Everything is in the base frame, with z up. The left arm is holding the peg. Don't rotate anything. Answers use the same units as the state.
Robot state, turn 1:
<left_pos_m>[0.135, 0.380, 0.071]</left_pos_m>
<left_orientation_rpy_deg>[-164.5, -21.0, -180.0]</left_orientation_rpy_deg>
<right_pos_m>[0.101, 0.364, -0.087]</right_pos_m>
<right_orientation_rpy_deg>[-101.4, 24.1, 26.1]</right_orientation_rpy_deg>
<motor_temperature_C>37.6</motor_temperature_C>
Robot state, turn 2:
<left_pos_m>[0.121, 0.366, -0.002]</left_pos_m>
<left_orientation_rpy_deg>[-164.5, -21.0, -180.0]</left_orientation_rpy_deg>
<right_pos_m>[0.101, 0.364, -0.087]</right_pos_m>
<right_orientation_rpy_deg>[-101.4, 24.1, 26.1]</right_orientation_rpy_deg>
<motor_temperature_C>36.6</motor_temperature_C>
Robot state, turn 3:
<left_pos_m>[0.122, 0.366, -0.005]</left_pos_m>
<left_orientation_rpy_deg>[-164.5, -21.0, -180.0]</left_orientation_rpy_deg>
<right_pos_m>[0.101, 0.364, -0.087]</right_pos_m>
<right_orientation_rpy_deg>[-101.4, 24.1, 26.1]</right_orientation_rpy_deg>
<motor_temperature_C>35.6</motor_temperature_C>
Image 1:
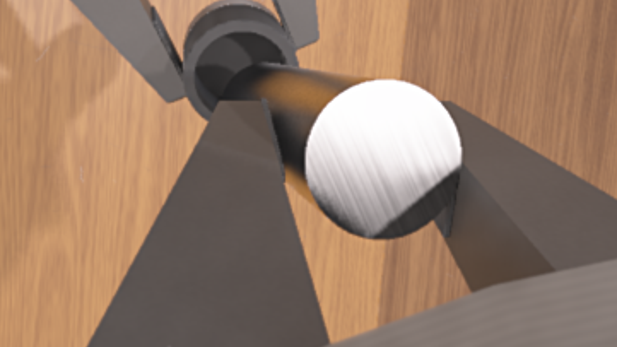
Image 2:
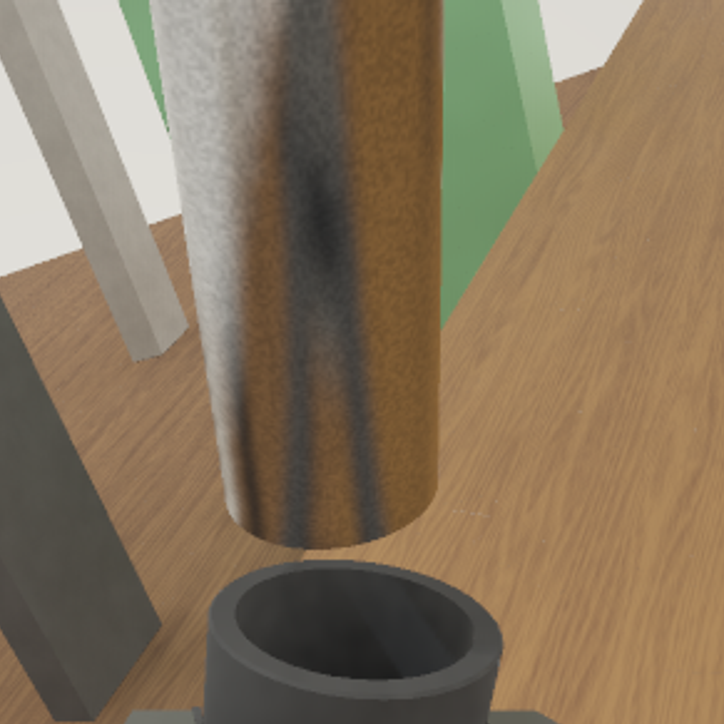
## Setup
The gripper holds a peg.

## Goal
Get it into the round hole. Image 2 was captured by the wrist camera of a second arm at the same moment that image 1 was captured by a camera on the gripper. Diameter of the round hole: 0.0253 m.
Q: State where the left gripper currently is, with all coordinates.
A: [0.122, 0.366, -0.005]

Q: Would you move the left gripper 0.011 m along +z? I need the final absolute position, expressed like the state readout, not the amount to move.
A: [0.122, 0.366, 0.006]

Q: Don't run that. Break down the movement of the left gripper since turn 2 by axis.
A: [0.001, 0.000, -0.003]
